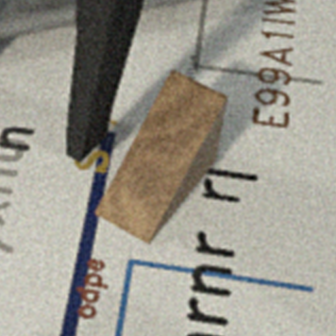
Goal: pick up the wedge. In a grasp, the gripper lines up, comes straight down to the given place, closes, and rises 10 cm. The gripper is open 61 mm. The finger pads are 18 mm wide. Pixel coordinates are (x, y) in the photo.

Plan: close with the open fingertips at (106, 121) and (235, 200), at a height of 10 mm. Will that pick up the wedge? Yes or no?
Yes
